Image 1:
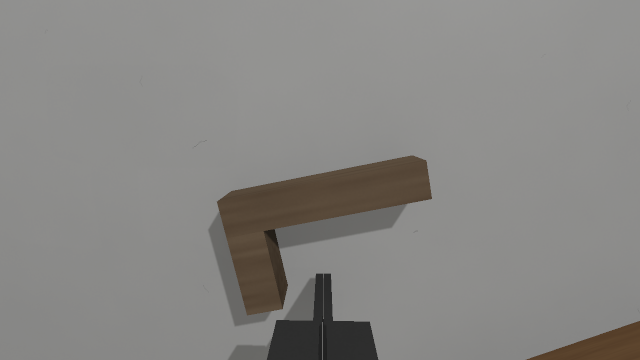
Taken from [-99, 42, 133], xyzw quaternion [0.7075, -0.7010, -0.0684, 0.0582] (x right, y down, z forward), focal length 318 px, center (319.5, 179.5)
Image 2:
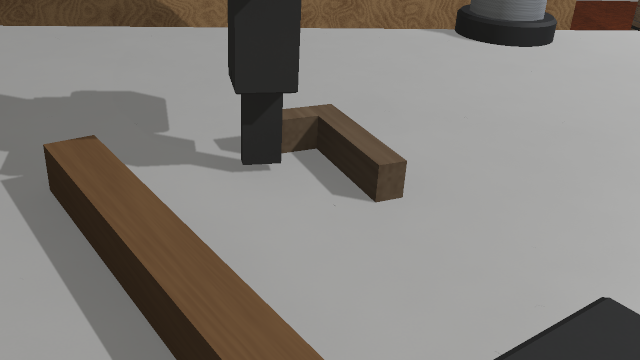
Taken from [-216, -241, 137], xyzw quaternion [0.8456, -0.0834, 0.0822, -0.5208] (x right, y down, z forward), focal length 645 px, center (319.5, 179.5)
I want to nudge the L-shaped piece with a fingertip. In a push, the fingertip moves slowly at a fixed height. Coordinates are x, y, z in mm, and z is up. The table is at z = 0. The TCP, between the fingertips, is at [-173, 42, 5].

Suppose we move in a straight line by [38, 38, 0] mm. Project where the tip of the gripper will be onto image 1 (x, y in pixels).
[232, 208]

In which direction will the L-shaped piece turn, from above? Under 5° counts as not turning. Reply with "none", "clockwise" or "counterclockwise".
clockwise

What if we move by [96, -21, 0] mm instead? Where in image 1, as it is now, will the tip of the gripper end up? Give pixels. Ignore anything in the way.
[379, 62]
